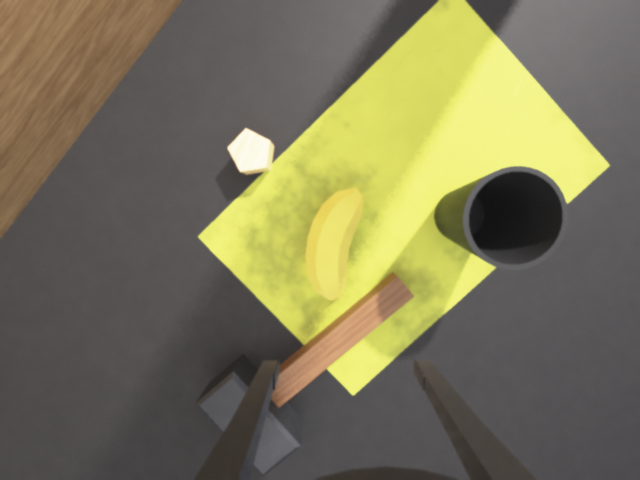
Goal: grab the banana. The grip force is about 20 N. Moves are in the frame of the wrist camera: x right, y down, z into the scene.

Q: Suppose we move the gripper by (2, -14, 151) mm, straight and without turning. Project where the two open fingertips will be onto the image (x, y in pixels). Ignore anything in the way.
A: (300, 291) and (371, 291)

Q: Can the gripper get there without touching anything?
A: No.
